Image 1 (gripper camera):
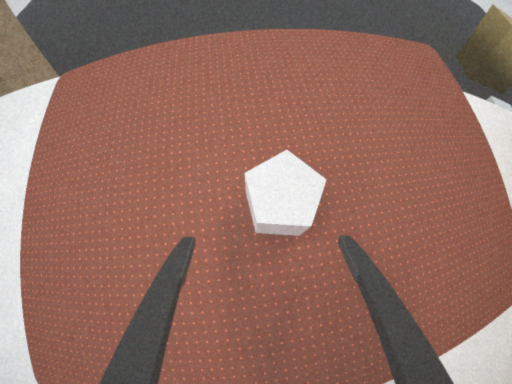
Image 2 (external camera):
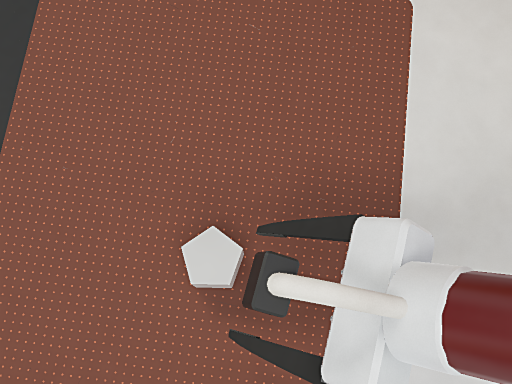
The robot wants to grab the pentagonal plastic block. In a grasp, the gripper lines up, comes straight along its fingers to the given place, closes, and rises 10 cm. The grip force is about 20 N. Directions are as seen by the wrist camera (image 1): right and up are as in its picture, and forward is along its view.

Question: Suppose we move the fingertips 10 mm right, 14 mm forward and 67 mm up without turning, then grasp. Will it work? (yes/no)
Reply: no

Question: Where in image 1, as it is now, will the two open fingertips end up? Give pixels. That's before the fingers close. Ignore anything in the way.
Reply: (215, 134) and (345, 137)

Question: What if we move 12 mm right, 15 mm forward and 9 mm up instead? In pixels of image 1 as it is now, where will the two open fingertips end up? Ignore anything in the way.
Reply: (218, 222) and (348, 221)

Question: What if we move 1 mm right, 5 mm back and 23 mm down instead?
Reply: (196, 278) and (340, 276)
